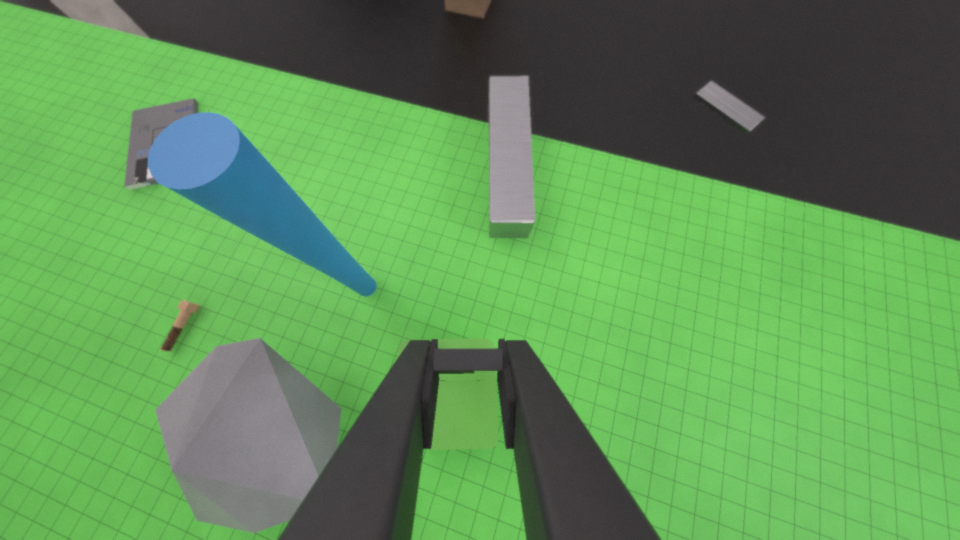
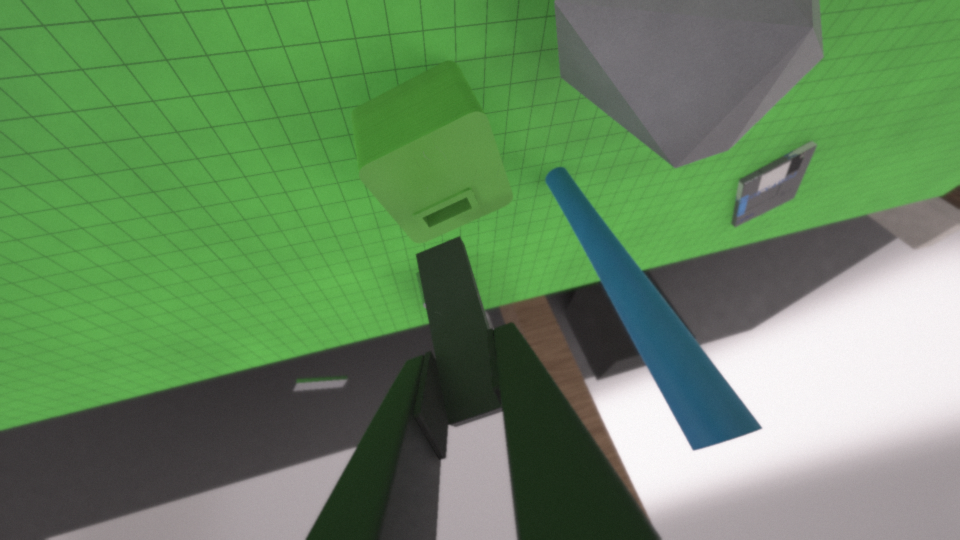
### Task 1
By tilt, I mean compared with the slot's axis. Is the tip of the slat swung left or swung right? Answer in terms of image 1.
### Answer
It's swung left.
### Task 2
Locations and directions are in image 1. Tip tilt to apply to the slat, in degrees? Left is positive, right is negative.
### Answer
-1.7°
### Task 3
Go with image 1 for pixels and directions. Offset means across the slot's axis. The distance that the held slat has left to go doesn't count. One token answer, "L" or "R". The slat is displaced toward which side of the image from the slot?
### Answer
R
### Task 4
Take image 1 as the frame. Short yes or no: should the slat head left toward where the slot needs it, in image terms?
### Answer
Yes
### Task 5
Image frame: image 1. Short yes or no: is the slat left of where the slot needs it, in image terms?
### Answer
No
